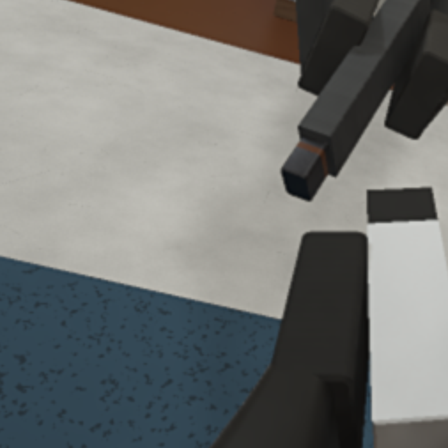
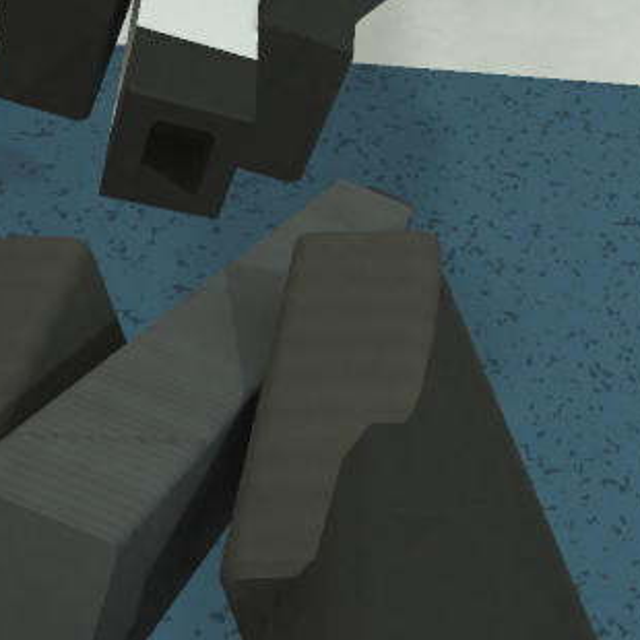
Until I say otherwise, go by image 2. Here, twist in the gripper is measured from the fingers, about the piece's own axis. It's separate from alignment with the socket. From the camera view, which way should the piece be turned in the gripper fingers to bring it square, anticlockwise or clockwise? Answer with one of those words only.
anticlockwise
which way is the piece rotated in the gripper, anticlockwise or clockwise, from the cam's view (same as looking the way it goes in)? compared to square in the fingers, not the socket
clockwise
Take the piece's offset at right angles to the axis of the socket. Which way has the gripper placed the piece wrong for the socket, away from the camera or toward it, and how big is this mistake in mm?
Away from the camera, 1.9 mm.
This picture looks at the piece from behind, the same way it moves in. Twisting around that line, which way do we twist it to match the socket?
Clockwise.
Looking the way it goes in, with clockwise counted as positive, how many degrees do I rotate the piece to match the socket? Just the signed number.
+4
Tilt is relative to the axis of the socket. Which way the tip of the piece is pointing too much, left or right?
It points too much to the right.
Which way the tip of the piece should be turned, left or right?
It should be turned to the left.
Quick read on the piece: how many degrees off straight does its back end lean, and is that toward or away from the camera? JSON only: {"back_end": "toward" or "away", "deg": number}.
{"back_end": "toward", "deg": 28}
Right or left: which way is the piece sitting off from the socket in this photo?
right
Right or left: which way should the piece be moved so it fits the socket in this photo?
left
